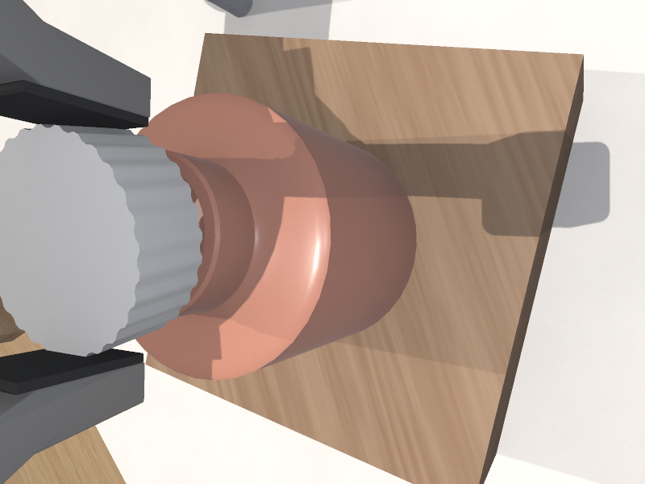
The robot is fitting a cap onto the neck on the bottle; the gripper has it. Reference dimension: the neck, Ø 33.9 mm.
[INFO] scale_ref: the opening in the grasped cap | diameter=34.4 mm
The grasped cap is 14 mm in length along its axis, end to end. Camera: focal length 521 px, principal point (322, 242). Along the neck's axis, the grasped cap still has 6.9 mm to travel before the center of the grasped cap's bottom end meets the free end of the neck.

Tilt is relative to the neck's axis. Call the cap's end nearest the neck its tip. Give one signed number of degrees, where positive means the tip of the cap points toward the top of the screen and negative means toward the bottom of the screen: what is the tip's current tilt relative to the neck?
9
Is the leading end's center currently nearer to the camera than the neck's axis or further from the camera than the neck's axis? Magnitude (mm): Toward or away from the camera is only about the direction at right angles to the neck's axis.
0 mm
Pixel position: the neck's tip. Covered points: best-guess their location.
(149, 234)
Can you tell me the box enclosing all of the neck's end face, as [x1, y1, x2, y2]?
[92, 152, 214, 316]
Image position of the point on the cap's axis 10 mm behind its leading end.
(74, 241)
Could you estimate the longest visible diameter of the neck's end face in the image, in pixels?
164
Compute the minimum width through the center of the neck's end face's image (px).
122
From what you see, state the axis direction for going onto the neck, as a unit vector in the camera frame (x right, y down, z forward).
[0.45, 0.01, 0.89]
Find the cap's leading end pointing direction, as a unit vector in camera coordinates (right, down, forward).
[0.45, -0.14, 0.88]
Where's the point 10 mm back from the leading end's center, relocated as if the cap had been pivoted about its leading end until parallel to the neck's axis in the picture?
(74, 231)
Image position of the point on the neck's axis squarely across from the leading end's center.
(121, 233)
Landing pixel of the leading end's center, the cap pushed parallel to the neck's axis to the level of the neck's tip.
(148, 234)
